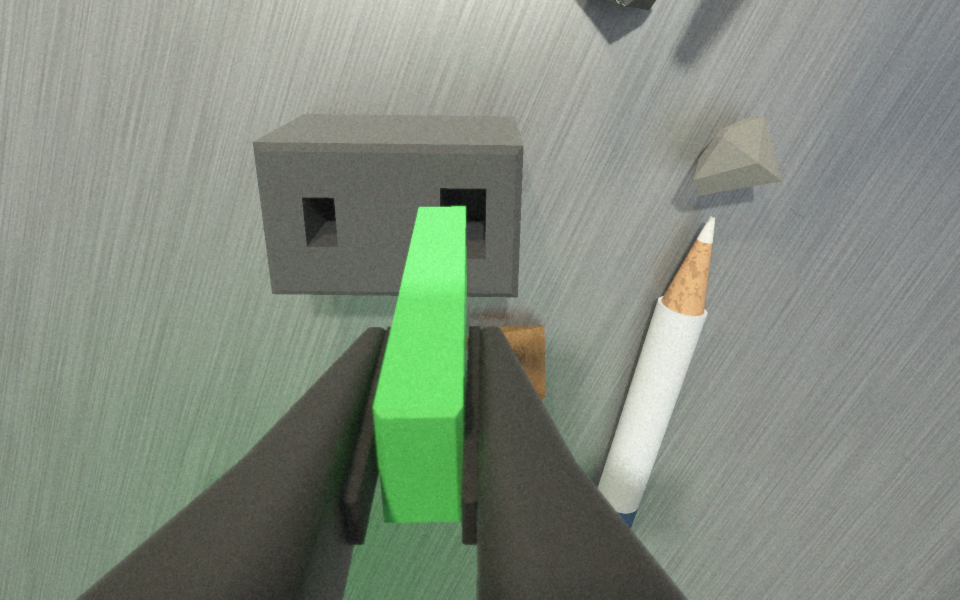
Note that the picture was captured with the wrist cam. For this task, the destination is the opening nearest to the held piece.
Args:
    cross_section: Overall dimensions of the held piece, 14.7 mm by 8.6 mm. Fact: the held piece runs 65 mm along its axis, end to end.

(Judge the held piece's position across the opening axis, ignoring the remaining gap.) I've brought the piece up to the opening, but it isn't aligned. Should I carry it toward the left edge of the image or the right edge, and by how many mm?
The right edge, 3.4 mm

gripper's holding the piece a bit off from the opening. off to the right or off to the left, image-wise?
to the left

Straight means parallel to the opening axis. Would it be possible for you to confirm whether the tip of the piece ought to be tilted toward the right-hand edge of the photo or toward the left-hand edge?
It ought to be tilted toward the right-hand edge.

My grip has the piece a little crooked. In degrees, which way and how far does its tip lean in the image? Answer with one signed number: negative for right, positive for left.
2°

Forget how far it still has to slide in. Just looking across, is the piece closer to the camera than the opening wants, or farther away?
closer

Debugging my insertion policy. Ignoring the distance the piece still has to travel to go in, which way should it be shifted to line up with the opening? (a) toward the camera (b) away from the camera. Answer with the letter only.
b

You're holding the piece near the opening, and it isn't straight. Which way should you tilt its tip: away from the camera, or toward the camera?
away
